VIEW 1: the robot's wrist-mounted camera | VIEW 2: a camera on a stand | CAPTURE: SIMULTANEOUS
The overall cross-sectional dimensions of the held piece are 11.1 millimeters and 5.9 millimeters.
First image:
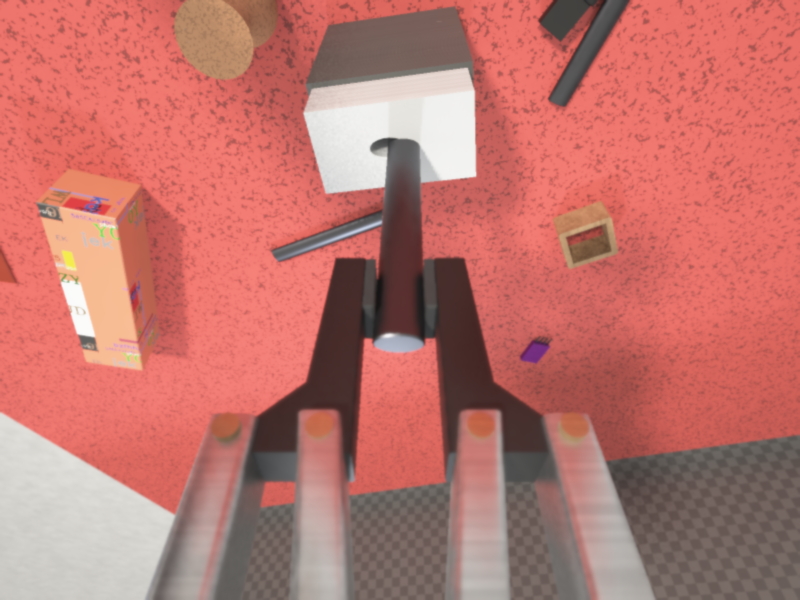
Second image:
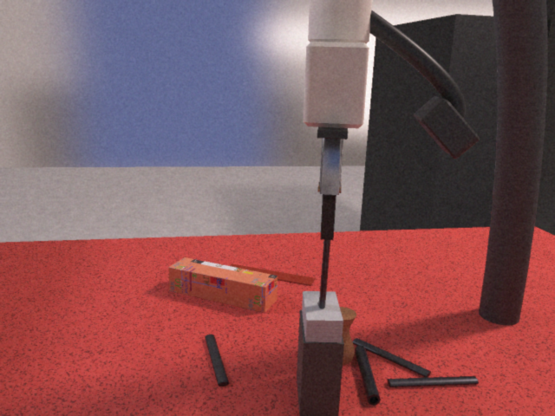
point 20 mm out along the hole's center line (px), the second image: (322, 283)
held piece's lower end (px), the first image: (403, 146)
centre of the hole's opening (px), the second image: (321, 303)

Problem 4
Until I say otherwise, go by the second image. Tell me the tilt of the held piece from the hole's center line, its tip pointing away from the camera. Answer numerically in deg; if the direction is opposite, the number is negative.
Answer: -1

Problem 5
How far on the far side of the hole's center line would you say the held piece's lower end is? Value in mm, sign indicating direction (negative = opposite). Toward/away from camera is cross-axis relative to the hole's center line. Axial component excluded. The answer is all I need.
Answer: -5.7

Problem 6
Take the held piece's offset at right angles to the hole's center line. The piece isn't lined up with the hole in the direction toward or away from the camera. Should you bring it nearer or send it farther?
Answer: Farther
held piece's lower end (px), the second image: (321, 306)
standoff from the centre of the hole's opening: 0.2 mm
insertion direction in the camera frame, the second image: [-0.03, 0.96, 0.28]

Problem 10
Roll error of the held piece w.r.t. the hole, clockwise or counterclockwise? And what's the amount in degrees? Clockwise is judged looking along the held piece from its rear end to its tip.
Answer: clockwise, 7°

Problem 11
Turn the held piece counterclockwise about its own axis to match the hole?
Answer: yes
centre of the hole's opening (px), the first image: (387, 147)
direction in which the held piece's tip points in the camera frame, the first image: [0.02, -0.69, 0.72]

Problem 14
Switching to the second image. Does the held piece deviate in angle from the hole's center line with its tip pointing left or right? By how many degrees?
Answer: left, 1°
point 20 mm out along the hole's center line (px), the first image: (386, 177)
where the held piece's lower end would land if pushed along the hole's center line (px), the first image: (403, 145)
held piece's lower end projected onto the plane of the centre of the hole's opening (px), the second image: (321, 306)
